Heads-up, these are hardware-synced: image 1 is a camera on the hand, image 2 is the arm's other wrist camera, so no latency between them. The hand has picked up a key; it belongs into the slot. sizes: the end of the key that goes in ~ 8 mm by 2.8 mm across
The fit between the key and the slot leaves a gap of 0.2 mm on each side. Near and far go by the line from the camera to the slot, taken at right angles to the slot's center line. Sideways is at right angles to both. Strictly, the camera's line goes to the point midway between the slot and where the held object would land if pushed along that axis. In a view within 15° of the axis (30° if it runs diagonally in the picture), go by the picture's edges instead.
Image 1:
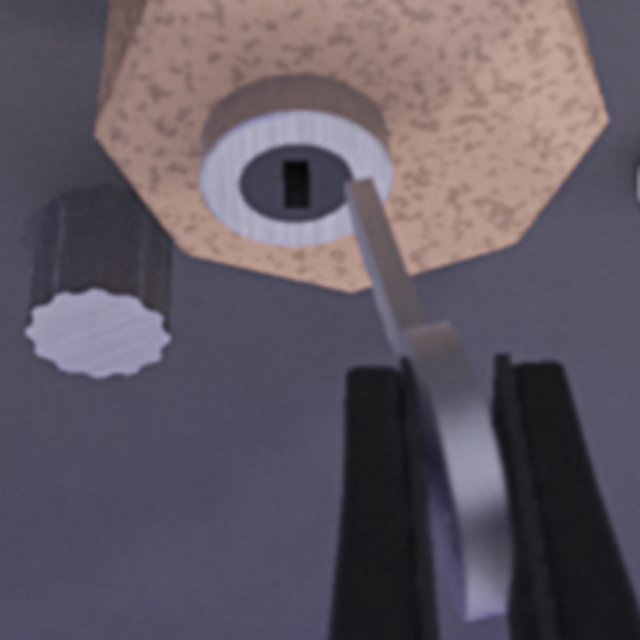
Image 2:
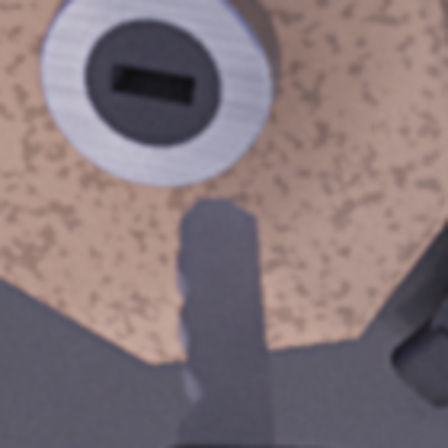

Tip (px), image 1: (358, 194)
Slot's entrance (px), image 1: (296, 184)
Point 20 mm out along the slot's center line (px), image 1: (301, 316)
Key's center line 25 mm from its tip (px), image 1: (407, 334)
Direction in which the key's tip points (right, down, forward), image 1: [-0.16, -0.57, 0.81]
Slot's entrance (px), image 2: (152, 84)
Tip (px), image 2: (212, 209)
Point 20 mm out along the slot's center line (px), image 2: (98, 179)
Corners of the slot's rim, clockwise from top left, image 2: (111, 62), (195, 77), (192, 106), (109, 91)
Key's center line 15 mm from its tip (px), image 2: (217, 317)
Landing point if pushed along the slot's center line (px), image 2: (233, 160)
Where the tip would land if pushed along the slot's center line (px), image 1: (353, 130)
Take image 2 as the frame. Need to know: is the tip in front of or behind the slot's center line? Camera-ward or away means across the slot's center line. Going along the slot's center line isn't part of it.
Behind
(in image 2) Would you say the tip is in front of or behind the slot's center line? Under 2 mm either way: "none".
Behind
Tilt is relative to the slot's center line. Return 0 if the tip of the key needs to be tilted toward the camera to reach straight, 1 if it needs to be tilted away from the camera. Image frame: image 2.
1
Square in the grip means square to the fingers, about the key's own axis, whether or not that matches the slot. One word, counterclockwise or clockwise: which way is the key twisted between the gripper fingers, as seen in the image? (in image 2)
counterclockwise
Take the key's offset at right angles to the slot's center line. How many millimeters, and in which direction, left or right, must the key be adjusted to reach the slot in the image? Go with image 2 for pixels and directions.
10 mm, left
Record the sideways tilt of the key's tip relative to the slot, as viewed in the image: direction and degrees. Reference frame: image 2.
Left, 16°
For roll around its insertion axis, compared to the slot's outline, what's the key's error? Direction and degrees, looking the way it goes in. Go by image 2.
Counterclockwise 6°
